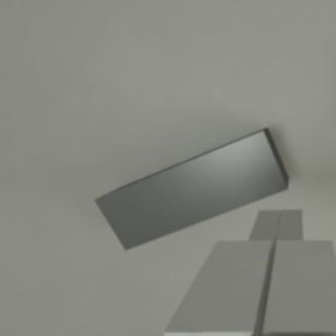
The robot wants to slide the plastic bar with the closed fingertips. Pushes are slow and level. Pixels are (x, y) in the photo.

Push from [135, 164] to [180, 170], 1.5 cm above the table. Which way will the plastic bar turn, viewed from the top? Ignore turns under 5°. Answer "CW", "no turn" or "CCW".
no turn
